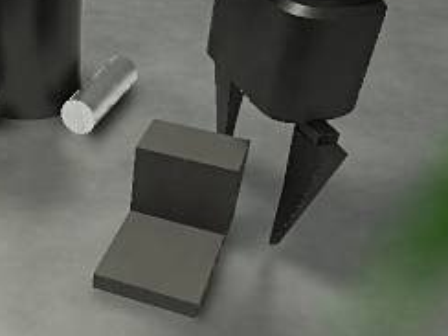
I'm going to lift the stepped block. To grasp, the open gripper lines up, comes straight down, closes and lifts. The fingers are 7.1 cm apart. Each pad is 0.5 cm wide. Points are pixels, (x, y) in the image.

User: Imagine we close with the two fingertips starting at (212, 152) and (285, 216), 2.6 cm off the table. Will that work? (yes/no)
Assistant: no
